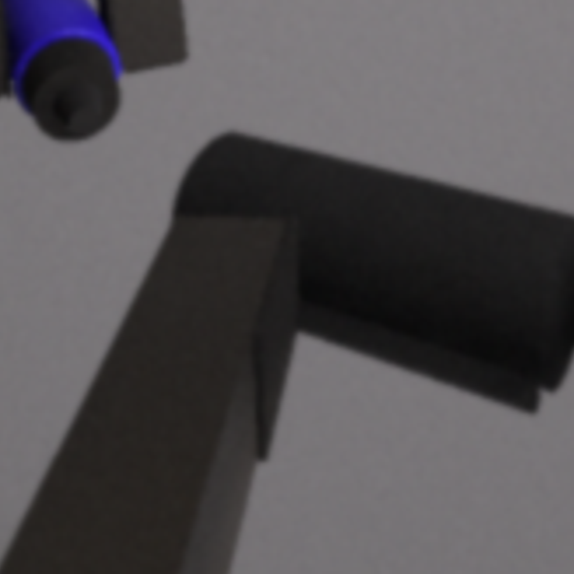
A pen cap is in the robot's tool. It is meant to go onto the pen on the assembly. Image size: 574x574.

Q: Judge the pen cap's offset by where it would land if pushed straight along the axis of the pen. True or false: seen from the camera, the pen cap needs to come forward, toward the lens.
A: True
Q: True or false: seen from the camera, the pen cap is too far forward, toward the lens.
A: False
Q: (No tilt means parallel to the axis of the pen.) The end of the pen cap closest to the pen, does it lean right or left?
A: It leans left.
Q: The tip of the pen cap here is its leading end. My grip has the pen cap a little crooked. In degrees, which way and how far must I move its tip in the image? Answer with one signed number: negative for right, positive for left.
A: -33°
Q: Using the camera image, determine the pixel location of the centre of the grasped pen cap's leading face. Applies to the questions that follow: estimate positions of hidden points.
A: (216, 199)
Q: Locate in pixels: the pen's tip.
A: (84, 121)
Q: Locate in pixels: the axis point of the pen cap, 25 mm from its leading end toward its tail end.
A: (373, 245)
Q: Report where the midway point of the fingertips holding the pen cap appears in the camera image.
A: (438, 275)
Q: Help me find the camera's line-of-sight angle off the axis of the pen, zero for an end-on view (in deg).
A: 27
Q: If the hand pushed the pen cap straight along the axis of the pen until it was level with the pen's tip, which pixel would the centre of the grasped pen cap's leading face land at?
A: (162, 106)
